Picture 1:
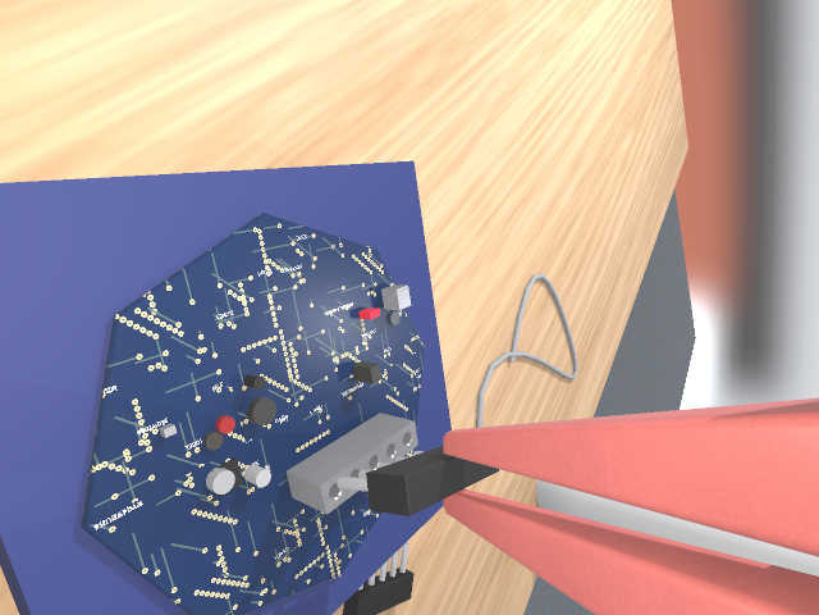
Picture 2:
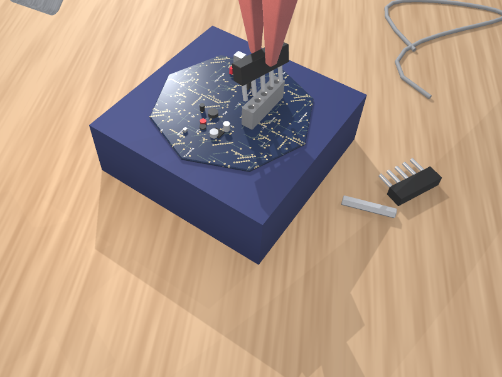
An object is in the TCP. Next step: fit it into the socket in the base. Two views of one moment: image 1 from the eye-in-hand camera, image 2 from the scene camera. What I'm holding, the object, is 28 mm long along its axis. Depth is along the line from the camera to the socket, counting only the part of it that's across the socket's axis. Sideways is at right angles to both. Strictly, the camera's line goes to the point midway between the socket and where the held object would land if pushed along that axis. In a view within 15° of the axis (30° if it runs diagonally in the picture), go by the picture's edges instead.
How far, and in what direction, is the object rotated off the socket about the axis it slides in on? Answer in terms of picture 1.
15.9 degrees clockwise
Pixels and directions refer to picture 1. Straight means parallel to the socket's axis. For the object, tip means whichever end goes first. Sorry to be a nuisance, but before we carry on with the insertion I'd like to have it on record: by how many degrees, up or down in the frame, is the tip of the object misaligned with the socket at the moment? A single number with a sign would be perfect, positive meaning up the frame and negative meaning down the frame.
-10.3°
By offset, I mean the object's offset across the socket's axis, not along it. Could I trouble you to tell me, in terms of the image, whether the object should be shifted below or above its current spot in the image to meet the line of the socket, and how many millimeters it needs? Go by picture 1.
Above, 1 mm
